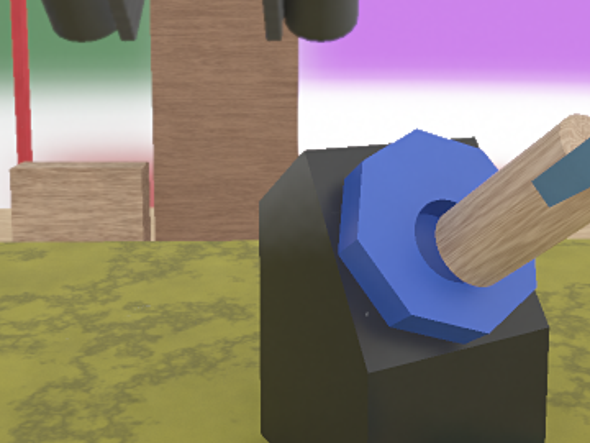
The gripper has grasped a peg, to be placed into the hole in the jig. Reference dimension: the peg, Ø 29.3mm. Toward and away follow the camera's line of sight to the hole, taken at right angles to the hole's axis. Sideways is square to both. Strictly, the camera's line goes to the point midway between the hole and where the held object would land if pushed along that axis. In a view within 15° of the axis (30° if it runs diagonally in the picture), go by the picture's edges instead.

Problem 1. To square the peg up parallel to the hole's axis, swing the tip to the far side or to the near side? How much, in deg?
far side, 7°
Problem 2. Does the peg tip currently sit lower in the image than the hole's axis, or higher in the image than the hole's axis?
lower
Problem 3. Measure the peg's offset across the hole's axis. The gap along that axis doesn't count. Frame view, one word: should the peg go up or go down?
up
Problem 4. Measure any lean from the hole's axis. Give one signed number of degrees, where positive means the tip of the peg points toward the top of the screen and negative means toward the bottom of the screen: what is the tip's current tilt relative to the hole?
-3
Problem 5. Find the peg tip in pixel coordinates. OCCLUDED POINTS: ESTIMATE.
(467, 249)
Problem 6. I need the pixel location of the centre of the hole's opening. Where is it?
(452, 240)
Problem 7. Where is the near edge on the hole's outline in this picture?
(423, 258)
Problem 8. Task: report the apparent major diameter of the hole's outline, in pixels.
89 px
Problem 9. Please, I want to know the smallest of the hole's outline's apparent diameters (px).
67 px
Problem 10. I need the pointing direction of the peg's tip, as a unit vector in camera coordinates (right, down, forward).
[-0.47, 0.54, 0.70]
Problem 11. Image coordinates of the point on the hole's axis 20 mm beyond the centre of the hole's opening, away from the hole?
(484, 219)
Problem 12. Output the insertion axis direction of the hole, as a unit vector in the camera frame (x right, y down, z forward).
[-0.41, 0.47, 0.78]
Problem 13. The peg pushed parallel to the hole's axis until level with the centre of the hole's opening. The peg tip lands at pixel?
(460, 253)
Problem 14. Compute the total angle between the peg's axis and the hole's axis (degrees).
7°
